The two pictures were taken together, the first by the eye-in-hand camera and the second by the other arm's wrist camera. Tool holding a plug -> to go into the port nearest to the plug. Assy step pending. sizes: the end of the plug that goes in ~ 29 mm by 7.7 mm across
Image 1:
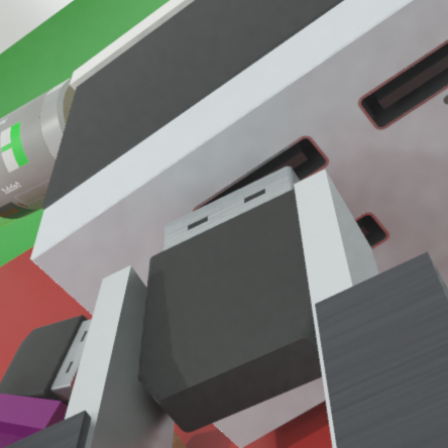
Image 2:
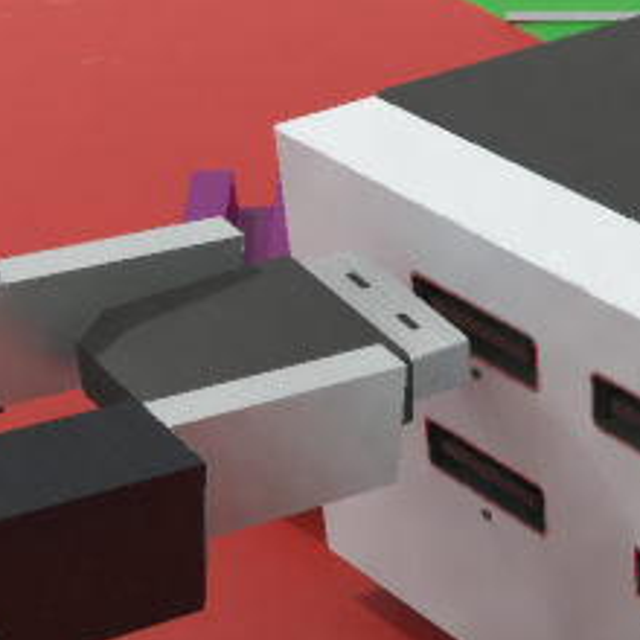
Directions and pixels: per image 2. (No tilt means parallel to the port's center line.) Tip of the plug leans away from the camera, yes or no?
No
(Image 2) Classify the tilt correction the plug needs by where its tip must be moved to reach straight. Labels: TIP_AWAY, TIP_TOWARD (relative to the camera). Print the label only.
TIP_AWAY
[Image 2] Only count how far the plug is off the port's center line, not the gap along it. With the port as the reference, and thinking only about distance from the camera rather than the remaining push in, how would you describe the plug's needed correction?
Closer to the camera
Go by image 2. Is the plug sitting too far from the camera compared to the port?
Yes
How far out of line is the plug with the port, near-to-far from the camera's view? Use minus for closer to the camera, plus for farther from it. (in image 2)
+3 mm
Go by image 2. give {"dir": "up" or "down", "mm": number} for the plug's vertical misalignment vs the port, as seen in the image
{"dir": "up", "mm": 5}
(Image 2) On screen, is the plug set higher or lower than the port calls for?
higher
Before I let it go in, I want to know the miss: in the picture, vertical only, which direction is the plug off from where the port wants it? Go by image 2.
Up
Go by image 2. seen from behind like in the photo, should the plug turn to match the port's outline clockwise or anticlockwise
anticlockwise
